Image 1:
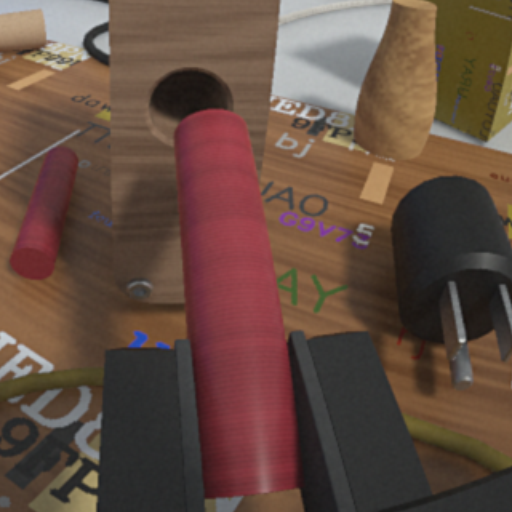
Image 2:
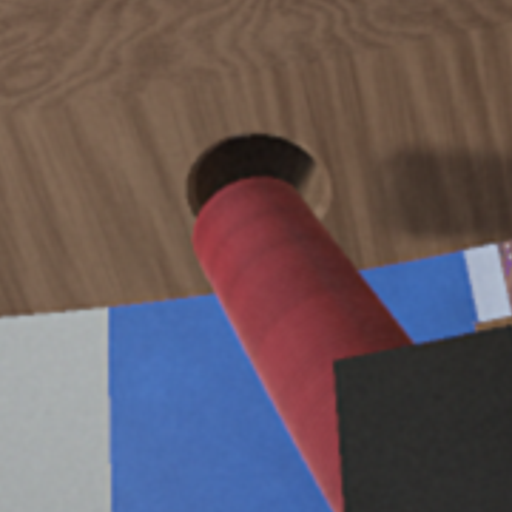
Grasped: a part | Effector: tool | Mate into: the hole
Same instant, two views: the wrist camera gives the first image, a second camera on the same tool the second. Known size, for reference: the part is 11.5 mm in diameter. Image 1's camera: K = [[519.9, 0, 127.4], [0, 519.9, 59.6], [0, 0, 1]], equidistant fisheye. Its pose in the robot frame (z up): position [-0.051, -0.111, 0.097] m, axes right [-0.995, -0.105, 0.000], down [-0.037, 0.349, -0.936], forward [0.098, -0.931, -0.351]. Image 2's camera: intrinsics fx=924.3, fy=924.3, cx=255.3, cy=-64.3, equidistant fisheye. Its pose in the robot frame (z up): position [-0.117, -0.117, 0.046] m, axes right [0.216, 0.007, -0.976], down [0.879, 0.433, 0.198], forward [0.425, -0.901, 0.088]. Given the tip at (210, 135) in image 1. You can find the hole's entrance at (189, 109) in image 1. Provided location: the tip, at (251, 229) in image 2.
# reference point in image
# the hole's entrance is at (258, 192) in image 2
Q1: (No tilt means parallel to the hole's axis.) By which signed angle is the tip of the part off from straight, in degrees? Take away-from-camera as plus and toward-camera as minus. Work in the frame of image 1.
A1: -20°
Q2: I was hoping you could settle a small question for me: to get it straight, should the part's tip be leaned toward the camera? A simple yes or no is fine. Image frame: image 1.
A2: No
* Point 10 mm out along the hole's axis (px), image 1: (195, 138)
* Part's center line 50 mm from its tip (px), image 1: (249, 486)
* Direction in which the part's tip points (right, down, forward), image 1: [0.00, -0.65, 0.76]
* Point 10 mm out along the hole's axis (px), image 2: (257, 253)
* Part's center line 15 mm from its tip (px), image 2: (310, 323)
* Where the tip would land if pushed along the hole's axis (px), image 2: (252, 173)
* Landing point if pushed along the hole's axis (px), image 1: (203, 108)
